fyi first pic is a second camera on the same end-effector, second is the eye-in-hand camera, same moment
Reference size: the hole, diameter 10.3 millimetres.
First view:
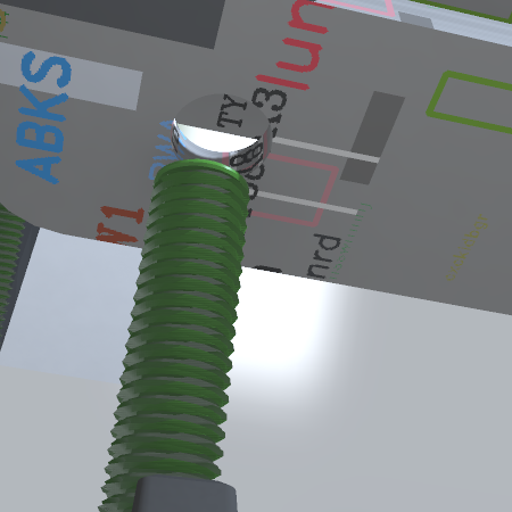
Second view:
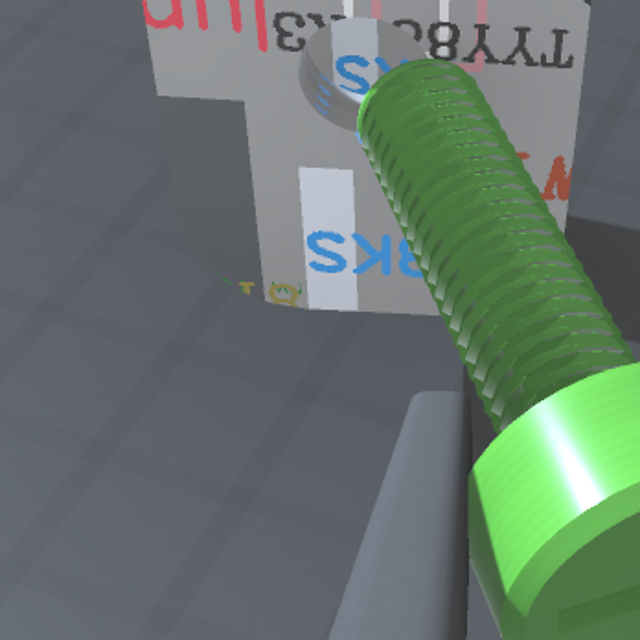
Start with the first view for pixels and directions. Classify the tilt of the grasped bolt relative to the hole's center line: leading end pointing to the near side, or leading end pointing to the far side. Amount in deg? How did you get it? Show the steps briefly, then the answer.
Leading end at (202, 184)
20 mm back along its center line: (176, 372)
If it were straight, that would be at (190, 330)
The difference has a component of 53.7 px to the far side
At about 7.7 px/mm, that's 53.7 / 7.7 = 7.0 mm
Its tail end leans asin(7.0 / 20) = 20° that way, so its leading end points to the near side
=> Near side, 20°
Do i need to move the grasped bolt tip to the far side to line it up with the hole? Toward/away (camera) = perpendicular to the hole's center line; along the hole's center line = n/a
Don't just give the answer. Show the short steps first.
The first view: leading end at (202, 184), hole at (221, 138)
The second view: leading end at (417, 112), hole at (365, 77)
Let g be the gap along the axis, d the offset away from the first view's camera, and s the offset to the right in the first view
s ≈ -1.6 mm
In the first view it looks 4.7 mm out along the axis: 0.56 g + 0.83 d + 0.01 s = 4.7
In the second view it looks 1.8 mm out along the axis: 0.57 g - 0.24 d - 0.79 s = 1.8
Solving: g = 2.6 mm, d = 3.9 mm
=> No
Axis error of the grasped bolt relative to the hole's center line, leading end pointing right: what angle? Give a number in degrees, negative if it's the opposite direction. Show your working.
Leading end at (202, 184)
20 mm back along its center line: (176, 372)
If it were straight, that would be at (190, 330)
The difference has a component of 12.3 px left
At about 11.61 px/mm, that's 12.3 / 11.61 = 1.1 mm
Its tail end leans asin(1.1 / 20) = 3° that way, so its leading end points right
=> 3
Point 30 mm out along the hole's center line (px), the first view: (208, 369)
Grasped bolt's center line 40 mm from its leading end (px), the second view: (624, 509)
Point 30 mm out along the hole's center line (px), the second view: (327, 358)
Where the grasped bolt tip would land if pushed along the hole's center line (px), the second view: (419, 91)
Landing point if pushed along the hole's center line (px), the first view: (203, 169)
